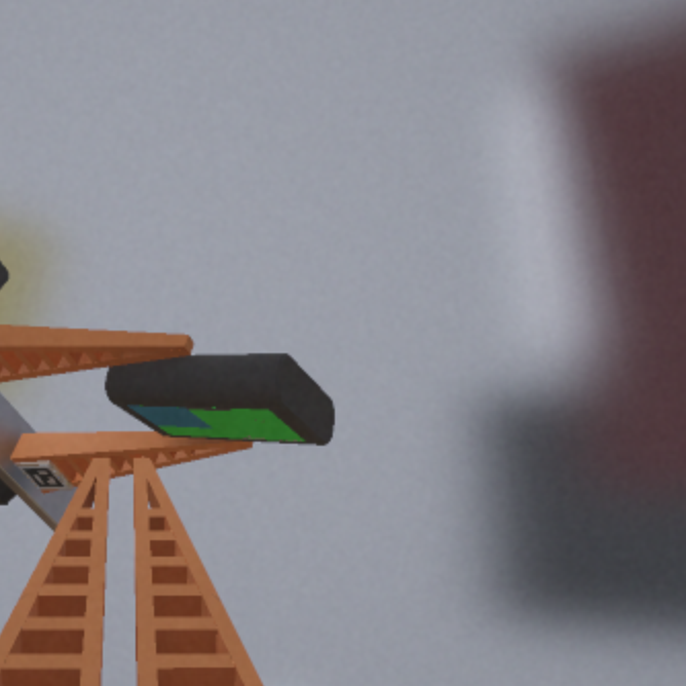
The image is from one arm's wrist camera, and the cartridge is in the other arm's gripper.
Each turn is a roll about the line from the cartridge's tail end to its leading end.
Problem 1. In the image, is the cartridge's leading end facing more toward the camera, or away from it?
toward
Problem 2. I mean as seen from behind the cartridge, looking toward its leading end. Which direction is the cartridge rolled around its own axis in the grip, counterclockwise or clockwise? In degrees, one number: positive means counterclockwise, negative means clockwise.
-17
